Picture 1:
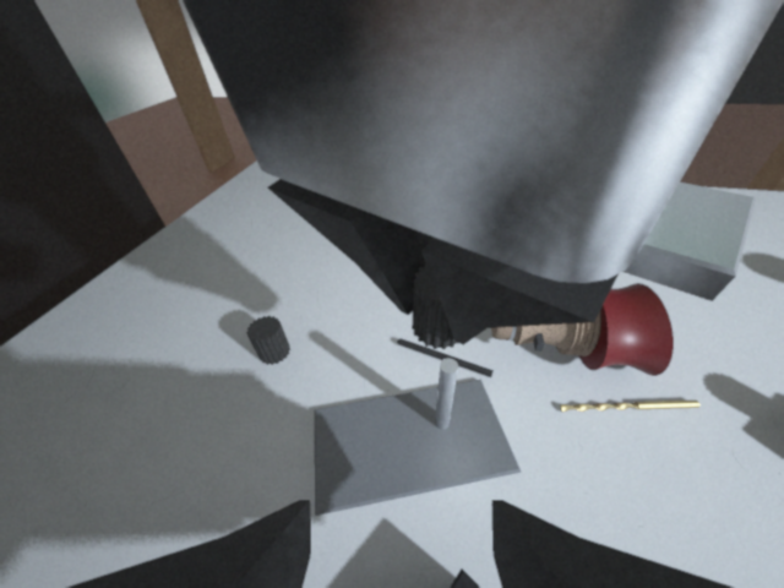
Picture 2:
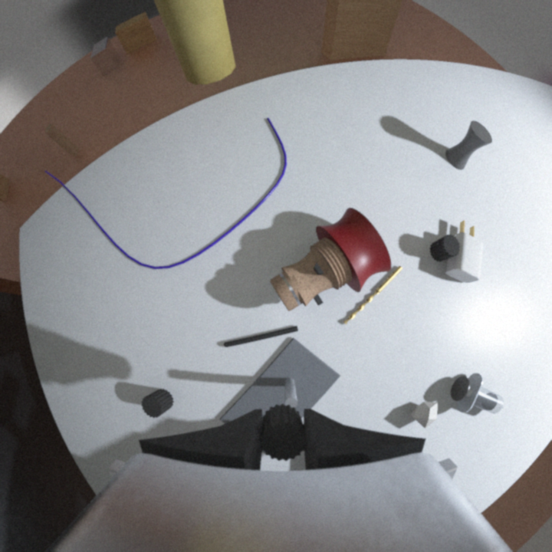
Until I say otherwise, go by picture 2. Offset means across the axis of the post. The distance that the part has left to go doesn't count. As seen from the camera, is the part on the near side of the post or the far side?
far
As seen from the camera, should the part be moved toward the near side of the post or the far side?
near
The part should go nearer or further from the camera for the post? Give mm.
Nearer, 1.7 mm.
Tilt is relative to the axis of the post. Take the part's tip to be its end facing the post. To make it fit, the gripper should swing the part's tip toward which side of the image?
Right
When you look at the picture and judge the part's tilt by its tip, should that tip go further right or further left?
The tip should go further right.
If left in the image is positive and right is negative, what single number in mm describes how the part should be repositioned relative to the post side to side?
-4.8 mm
